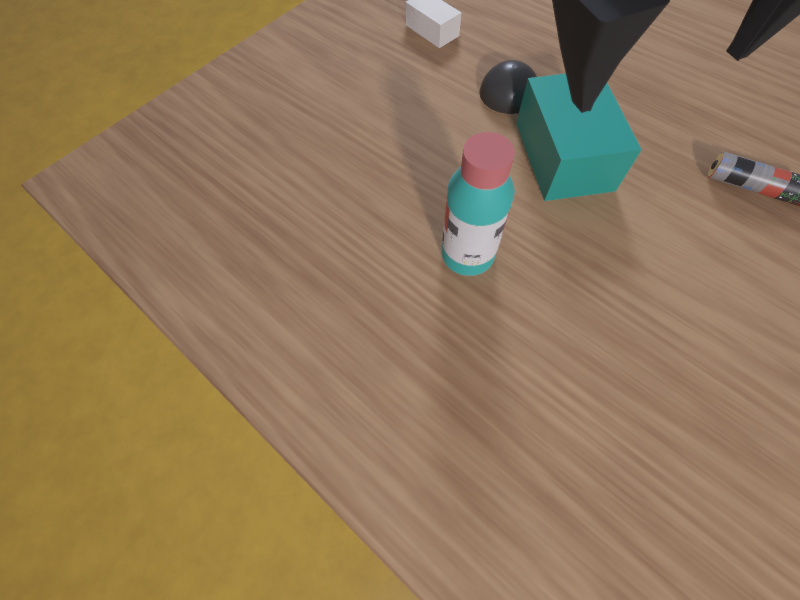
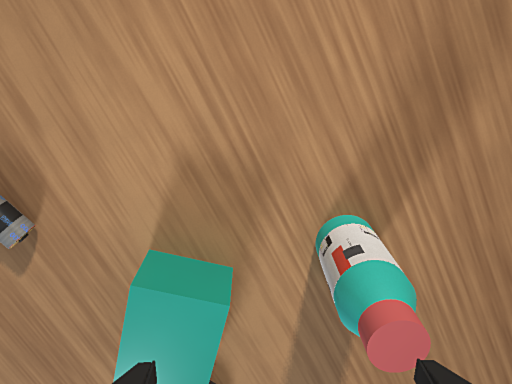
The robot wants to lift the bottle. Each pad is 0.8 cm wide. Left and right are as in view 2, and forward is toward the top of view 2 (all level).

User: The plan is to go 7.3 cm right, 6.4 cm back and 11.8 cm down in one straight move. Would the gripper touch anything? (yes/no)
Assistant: yes
